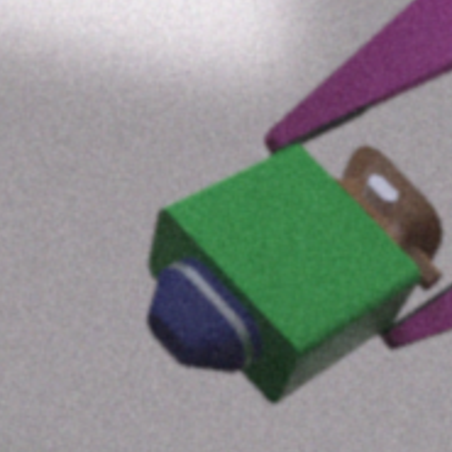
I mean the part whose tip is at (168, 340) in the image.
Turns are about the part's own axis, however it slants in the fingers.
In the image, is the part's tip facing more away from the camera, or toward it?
Toward
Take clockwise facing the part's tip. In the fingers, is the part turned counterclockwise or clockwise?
Counterclockwise
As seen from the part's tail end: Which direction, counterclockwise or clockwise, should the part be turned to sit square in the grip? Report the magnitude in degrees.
Counterclockwise, 20 degrees
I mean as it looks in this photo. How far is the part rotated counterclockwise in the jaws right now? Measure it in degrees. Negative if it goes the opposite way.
20
